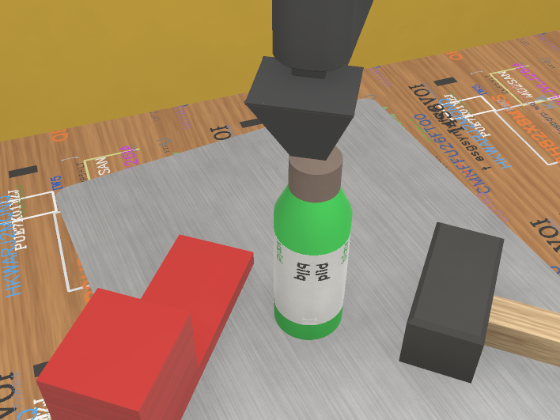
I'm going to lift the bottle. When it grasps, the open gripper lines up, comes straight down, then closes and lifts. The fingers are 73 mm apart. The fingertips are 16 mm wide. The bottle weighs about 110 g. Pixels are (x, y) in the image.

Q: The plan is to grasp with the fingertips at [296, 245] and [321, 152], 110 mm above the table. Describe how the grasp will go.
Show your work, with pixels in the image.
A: Way in: clear.
The fingers overlap it by 17 mm from their tips.
Width at the pads: 29 mm
Once gripped, the pads press on it head-on.
Weight: about 110 g
Center of mass: [311, 251], 1 mm horizontally from the middle of where it's gripped
The pads can hold that.
Answer: It's held firmly, and lifts cleanly.
